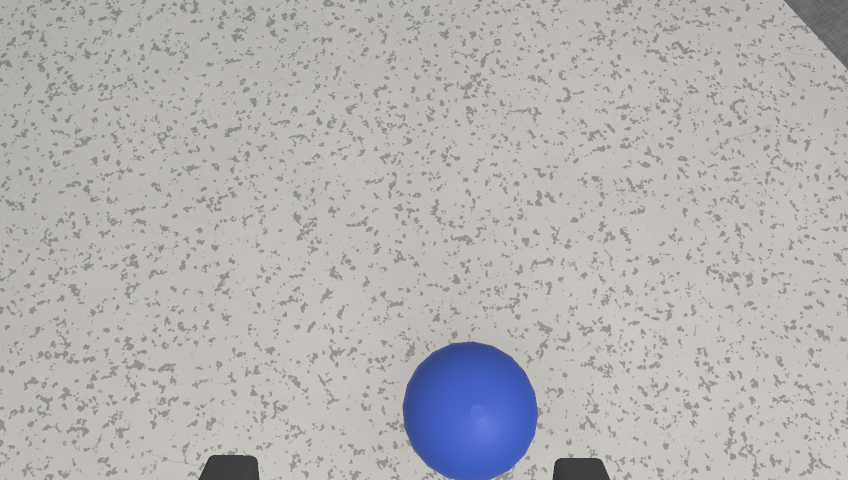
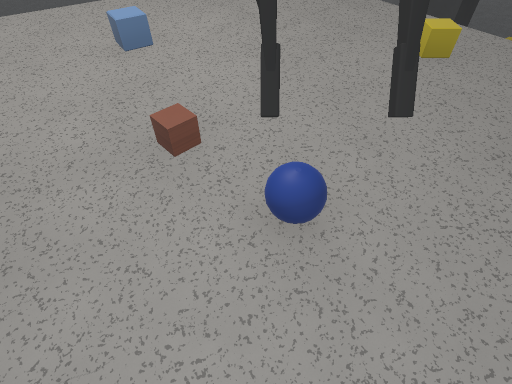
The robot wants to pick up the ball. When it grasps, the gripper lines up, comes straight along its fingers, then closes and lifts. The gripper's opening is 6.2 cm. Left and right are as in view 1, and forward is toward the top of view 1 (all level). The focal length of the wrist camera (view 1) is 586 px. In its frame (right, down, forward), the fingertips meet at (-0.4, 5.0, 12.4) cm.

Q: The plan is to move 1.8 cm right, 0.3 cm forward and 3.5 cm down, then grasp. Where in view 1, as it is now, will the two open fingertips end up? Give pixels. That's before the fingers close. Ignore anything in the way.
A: (357, 446) and (585, 448)

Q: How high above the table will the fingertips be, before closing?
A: 3.3 cm

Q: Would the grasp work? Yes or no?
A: No

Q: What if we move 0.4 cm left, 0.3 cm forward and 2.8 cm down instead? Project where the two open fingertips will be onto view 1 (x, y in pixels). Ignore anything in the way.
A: (270, 448) and (509, 450)

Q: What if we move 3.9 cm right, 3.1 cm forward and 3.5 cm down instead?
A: (436, 342) and (652, 344)
